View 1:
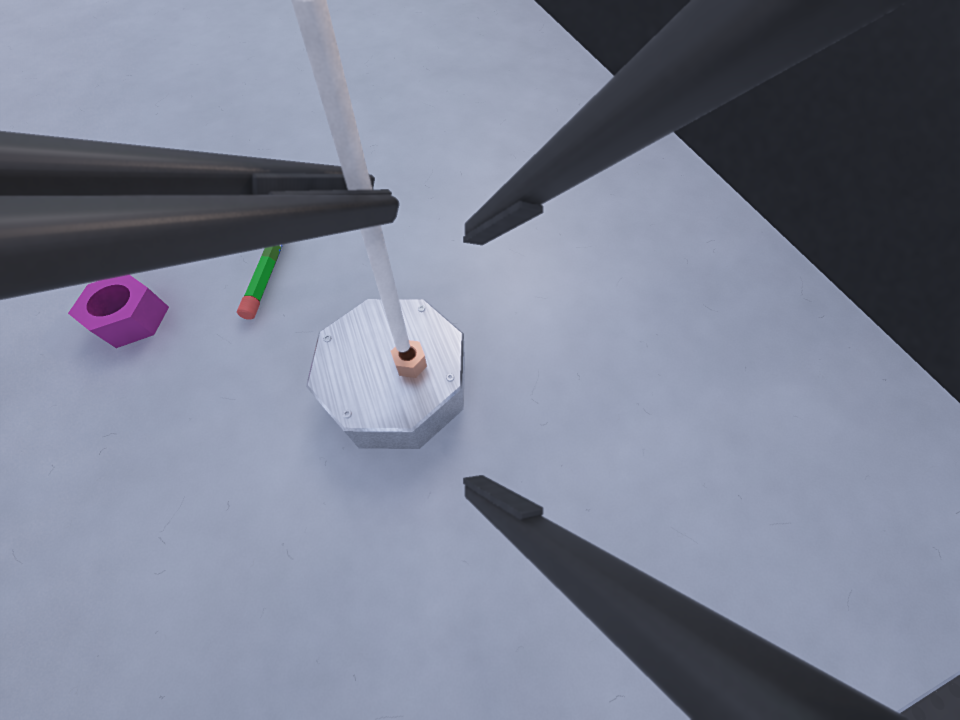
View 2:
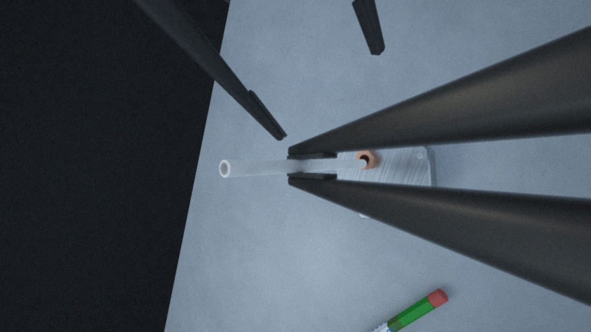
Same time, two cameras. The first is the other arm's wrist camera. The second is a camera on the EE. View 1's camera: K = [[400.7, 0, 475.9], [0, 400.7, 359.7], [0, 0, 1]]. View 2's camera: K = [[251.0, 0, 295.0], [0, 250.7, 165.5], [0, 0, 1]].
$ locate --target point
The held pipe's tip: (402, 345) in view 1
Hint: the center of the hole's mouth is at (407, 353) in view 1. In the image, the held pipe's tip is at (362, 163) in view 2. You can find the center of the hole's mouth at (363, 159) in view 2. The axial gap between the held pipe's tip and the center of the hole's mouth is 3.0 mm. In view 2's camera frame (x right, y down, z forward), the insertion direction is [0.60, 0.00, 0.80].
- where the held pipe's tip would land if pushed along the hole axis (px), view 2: (363, 163)
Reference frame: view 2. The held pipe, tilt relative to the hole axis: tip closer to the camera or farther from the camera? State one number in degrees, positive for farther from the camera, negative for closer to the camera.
-1
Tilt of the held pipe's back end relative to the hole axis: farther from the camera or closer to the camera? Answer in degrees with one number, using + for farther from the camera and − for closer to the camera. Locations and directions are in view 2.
1
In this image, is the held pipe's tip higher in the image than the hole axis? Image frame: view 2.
no
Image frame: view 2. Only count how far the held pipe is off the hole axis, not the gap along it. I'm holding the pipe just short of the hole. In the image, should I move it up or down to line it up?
up
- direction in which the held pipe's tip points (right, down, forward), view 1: [-0.01, 0.52, 0.86]
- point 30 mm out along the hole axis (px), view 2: (348, 158)
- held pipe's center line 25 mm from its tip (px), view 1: (394, 315)
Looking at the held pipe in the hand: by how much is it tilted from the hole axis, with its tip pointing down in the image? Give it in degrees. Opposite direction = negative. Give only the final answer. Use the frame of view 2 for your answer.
-1
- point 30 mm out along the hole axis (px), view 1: (397, 318)
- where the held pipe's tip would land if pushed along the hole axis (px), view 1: (403, 348)
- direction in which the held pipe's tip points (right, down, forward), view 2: [0.62, -0.02, 0.78]
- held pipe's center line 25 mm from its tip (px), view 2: (348, 164)
